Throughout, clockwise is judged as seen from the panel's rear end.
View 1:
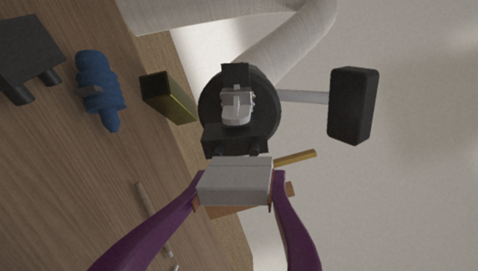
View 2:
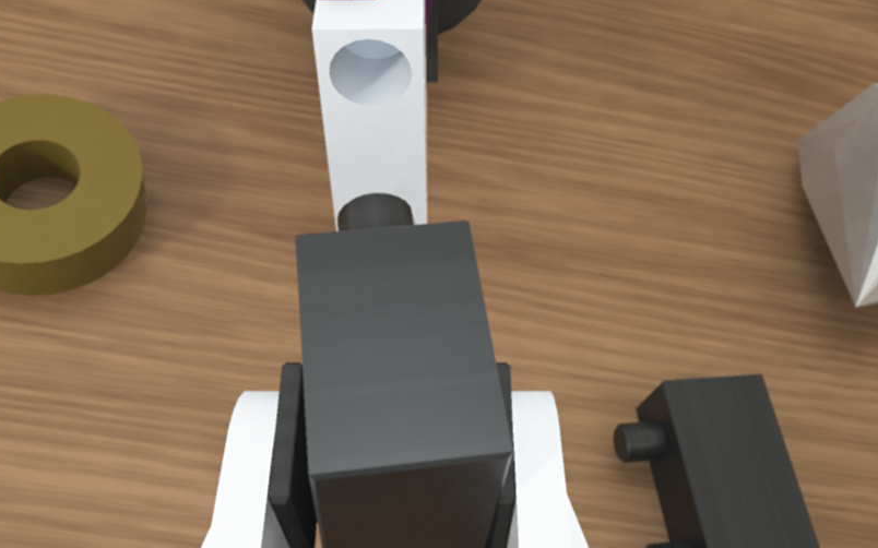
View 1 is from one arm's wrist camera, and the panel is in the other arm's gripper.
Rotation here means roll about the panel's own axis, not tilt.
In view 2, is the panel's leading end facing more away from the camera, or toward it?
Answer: away

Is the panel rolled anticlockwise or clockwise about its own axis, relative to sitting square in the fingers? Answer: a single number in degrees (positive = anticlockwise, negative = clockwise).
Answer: -3
